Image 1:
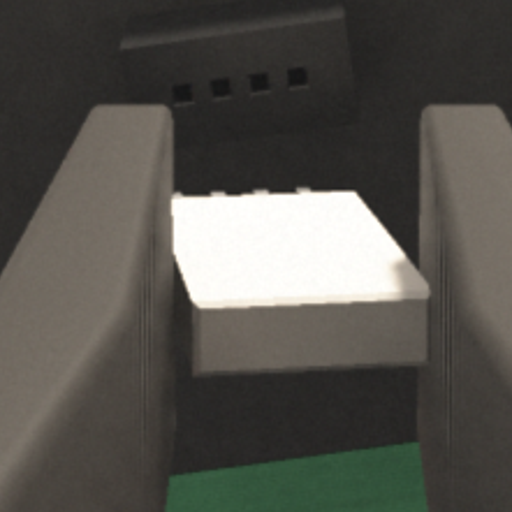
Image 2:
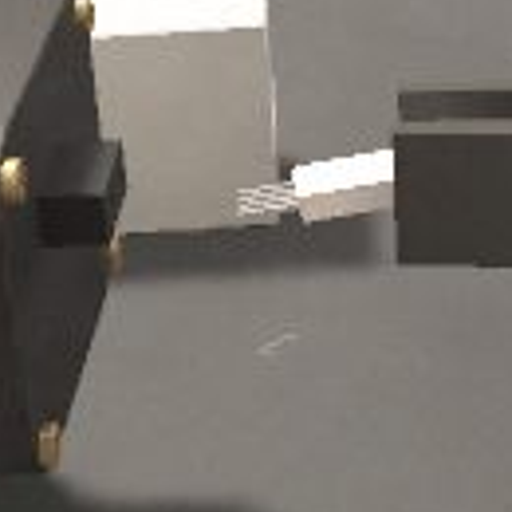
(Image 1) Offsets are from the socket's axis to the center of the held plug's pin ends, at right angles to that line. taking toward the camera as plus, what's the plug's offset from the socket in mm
-2.2 mm
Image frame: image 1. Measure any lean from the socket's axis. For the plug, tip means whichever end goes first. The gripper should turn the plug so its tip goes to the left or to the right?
So the tip goes to the right.
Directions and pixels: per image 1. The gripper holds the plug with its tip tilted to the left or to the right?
The tip is tilted to the left.
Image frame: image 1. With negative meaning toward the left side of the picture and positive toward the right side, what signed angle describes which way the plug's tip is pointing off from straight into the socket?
-7°
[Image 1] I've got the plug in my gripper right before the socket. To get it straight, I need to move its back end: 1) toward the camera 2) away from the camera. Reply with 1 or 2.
2
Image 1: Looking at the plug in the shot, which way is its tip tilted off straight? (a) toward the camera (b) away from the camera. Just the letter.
b
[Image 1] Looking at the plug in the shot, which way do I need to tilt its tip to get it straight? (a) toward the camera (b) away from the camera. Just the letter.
a
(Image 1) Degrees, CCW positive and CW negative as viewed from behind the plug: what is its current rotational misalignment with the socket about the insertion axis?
-8°
